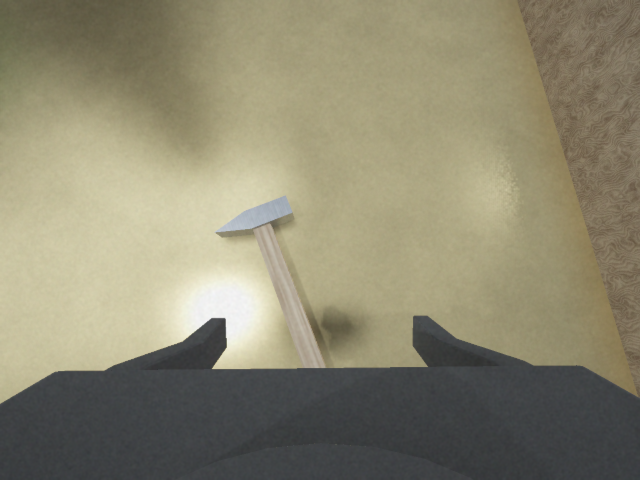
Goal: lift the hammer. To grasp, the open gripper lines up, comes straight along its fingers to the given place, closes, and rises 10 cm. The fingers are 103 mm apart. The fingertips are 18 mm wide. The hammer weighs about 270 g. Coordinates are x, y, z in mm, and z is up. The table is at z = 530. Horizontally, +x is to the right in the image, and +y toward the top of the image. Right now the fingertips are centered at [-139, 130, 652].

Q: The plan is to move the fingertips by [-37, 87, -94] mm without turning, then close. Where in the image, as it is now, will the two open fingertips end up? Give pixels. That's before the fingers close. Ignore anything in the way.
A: [232, 230] and [334, 229]

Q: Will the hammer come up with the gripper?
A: No.

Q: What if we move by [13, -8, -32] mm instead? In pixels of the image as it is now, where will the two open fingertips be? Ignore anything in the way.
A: [262, 339] and [416, 337]

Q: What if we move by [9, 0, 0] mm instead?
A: [242, 333] and [429, 331]
